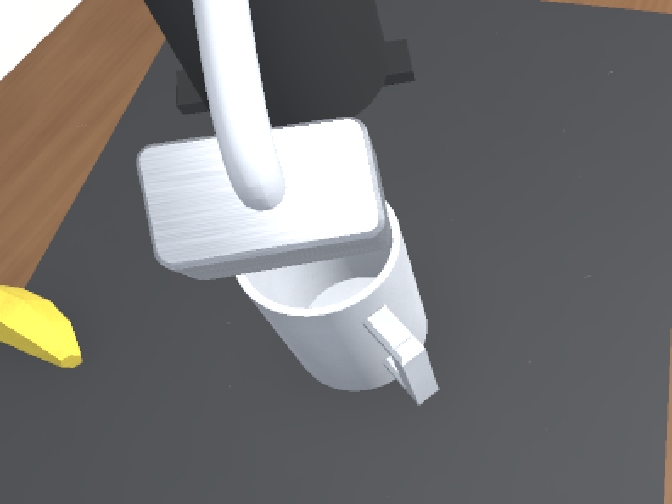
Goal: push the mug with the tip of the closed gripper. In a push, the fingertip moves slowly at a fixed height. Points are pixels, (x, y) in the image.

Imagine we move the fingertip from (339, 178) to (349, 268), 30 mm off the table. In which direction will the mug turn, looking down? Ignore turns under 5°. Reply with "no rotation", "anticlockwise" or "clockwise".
no rotation
